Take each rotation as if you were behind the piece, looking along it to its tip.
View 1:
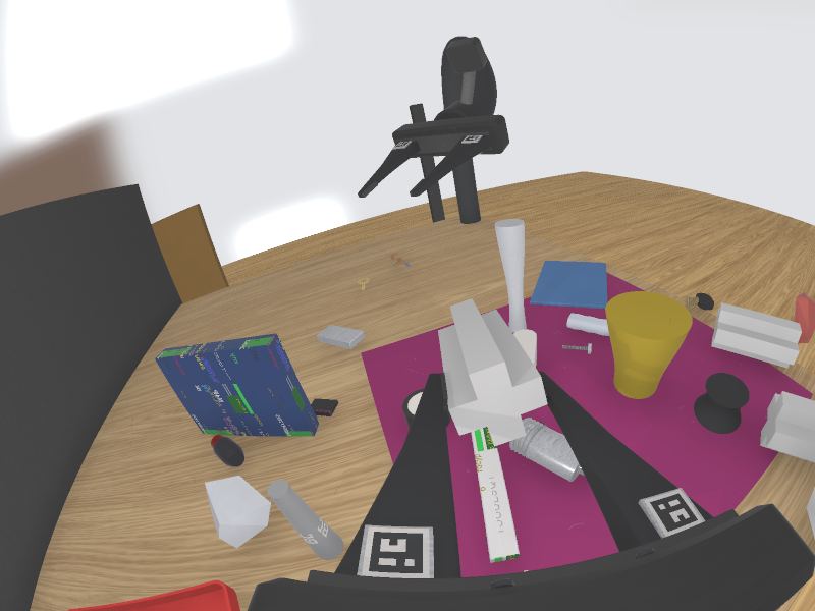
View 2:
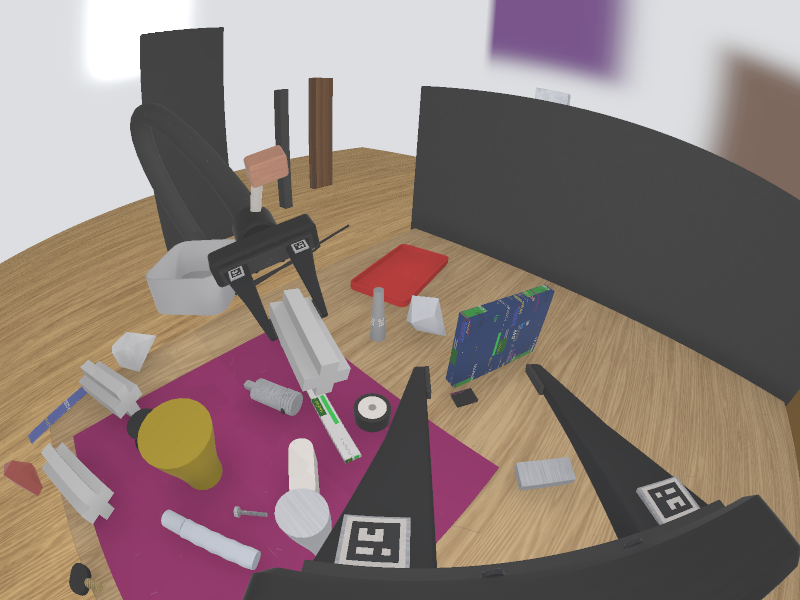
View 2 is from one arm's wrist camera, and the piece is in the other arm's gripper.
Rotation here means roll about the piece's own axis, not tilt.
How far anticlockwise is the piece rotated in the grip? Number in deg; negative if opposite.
21
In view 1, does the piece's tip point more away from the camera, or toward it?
away
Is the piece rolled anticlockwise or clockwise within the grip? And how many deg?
21° anticlockwise
